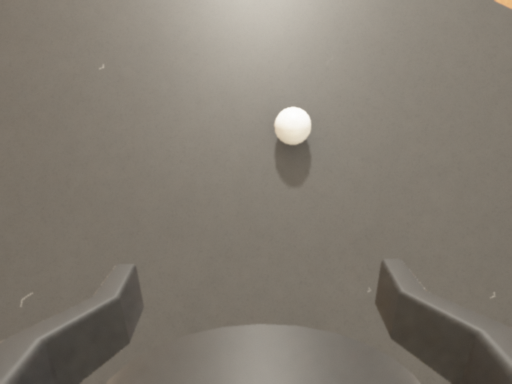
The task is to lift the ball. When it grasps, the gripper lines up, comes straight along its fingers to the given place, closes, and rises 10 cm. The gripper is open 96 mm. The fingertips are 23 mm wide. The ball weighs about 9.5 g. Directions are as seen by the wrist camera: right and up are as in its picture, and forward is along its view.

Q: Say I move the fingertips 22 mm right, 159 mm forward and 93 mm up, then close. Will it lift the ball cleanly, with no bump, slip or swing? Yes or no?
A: Yes

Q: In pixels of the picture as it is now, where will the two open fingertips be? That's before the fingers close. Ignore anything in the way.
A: (227, 128) and (339, 126)

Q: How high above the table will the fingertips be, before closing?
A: 16 mm

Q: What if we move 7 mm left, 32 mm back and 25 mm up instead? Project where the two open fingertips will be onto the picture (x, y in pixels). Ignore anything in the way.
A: (83, 234) and (390, 228)

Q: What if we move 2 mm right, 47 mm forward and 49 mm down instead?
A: (173, 354) and (351, 351)
